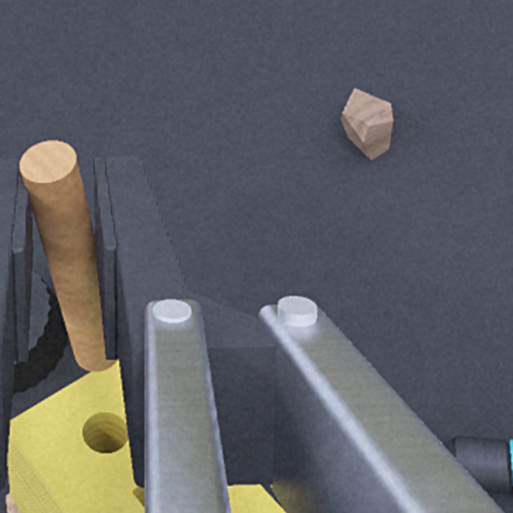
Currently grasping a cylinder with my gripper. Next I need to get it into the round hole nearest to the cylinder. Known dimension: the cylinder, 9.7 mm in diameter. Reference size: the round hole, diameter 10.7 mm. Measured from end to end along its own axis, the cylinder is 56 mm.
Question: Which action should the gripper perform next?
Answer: Tilt the cylinder's back end 9 degrees to the right and 6 degrees away from the viewer, pivoting on its tip. Shift the cylinder 1.7 mm to the right and 4.2 mm away from the viewer. Then guide it straight in.

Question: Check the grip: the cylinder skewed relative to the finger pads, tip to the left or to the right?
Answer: Right

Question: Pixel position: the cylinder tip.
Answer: x=97, y=350

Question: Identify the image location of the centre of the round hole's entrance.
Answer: x=105, y=432

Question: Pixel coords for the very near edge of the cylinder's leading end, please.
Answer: x=98, y=371

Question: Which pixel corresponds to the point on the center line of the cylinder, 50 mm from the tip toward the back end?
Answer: x=54, y=186

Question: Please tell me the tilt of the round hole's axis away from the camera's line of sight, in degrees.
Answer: 35 degrees

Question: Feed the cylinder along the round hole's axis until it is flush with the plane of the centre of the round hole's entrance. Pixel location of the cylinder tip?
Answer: x=97, y=449
